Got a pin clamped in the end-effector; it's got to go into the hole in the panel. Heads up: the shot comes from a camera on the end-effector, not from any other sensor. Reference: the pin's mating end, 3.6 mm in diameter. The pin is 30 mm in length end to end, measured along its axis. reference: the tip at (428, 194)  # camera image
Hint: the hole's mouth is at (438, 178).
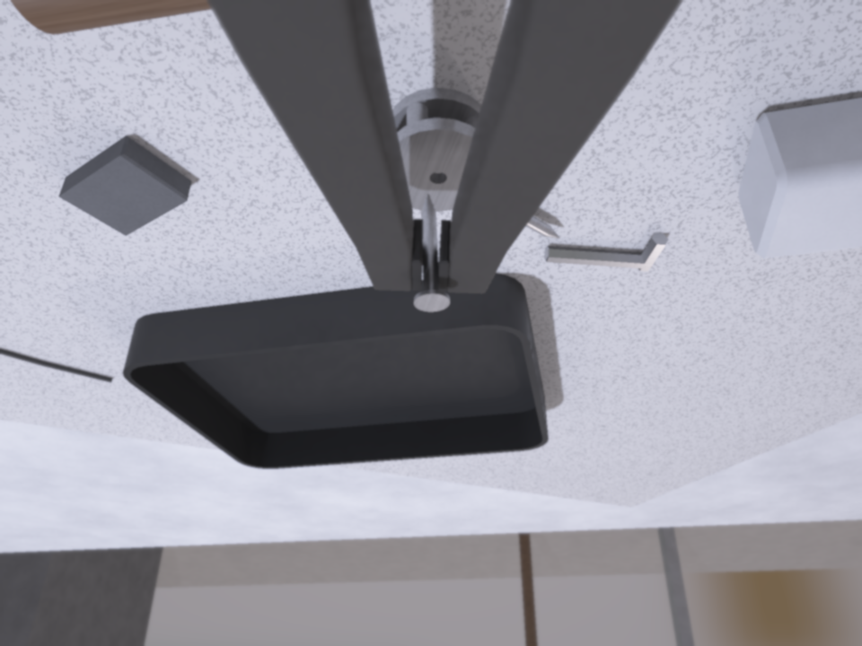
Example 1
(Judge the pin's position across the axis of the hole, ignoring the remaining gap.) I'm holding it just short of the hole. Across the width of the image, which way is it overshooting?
To the left.

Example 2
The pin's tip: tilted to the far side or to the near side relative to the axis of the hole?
Near side

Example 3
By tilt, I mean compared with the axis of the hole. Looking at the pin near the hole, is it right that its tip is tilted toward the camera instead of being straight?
Yes

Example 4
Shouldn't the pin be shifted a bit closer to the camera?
No

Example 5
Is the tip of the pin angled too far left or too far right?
Too far left

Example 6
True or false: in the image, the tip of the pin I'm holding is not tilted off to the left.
False

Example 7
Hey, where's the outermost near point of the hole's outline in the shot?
(438, 171)

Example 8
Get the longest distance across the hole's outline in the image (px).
18

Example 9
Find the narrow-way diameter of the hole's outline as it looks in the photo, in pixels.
12

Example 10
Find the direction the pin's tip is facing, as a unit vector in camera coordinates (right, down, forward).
[-0.02, -0.88, 0.47]

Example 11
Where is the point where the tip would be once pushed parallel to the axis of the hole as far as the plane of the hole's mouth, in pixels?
(428, 174)
